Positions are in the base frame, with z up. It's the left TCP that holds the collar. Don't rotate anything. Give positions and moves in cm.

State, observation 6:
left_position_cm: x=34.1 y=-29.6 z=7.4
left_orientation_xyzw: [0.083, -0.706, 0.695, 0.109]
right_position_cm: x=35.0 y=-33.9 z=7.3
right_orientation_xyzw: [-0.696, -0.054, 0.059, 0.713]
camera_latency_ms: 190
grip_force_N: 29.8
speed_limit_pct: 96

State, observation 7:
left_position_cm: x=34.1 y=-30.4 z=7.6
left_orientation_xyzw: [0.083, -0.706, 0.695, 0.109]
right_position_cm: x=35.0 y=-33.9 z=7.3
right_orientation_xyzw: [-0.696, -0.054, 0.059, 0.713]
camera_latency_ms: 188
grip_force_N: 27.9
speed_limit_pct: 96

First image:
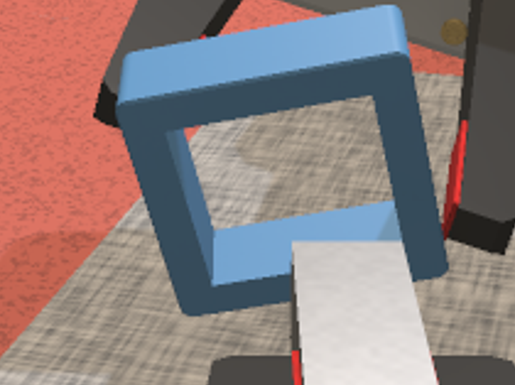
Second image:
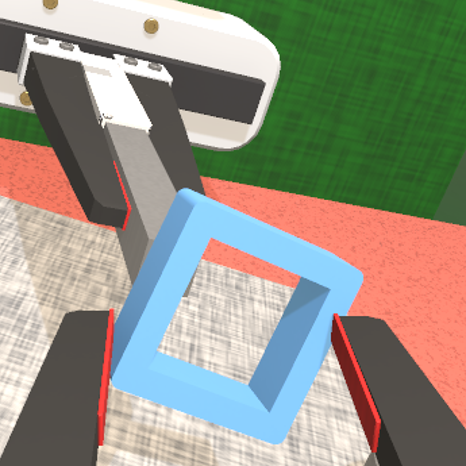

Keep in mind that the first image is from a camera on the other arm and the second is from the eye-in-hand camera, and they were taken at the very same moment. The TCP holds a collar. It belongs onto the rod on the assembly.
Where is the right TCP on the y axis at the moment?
-33.9
